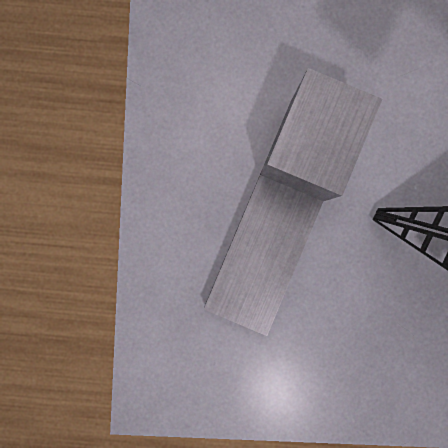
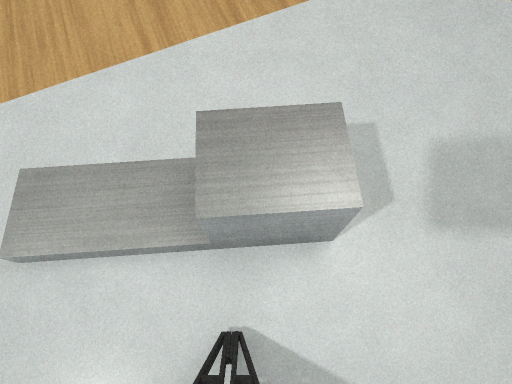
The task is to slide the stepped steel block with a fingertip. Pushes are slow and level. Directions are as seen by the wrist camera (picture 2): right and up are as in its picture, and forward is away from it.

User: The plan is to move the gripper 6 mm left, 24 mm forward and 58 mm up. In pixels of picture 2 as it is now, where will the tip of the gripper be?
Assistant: [224, 203]

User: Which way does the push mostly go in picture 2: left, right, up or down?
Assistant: up

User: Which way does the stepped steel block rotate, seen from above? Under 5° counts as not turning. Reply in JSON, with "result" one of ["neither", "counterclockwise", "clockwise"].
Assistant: {"result": "neither"}

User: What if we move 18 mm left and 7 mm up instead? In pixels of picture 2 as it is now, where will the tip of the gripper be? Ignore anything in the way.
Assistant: [192, 319]

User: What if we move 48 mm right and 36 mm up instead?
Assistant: [339, 255]
